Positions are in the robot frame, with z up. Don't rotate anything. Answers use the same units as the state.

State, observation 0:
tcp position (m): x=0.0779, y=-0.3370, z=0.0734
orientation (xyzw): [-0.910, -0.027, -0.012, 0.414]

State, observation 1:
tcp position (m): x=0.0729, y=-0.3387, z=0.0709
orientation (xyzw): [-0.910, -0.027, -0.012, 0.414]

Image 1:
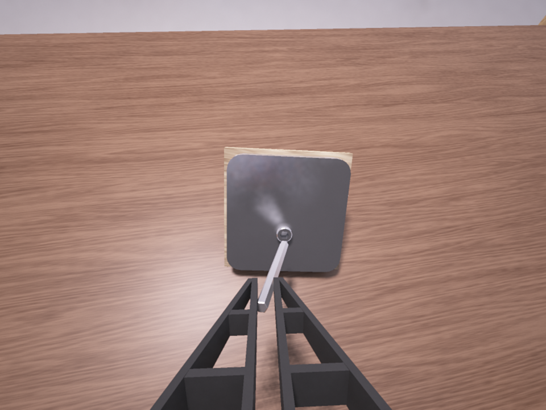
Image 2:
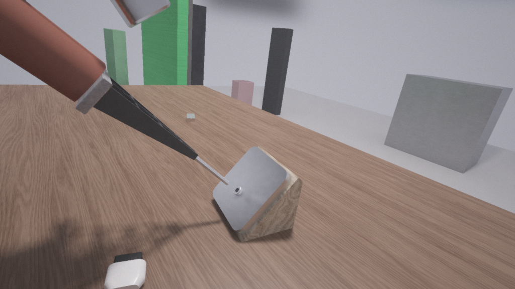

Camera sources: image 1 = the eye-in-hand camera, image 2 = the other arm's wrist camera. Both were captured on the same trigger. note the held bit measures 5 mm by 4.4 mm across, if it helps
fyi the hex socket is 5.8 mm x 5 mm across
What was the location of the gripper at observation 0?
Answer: x=0.0779, y=-0.3370, z=0.0734
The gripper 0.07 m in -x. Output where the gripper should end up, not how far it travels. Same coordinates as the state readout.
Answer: x=0.0029, y=-0.3387, z=0.0709
